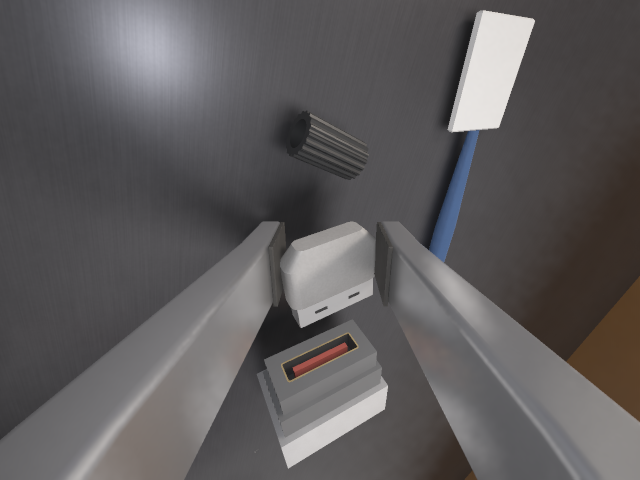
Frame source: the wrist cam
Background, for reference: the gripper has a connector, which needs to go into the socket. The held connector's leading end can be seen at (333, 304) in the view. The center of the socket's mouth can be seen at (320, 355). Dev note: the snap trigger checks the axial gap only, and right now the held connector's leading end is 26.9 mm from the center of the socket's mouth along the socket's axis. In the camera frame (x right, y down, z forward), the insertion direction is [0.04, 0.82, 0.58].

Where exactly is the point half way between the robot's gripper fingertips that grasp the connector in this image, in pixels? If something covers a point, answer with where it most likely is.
(330, 247)
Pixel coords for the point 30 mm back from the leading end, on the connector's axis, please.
(328, 241)
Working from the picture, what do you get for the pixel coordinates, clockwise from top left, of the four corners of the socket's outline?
(282, 364), (348, 333), (357, 346), (289, 381)
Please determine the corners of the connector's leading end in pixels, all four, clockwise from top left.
(292, 315), (362, 284), (373, 295), (300, 328)
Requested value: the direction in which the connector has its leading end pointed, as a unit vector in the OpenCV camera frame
[0.07, 0.83, 0.55]
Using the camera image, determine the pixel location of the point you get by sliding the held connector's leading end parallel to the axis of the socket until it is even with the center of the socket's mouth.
(335, 346)
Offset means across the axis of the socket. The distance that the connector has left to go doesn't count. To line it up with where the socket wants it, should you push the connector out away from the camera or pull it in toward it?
Pull in
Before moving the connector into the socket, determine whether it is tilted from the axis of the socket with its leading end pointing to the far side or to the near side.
Near side
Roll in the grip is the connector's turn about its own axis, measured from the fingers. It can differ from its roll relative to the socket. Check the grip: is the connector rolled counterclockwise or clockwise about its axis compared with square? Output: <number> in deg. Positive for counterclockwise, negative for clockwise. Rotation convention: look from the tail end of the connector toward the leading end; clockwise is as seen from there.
29
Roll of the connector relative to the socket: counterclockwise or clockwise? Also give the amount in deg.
Counterclockwise, 1°
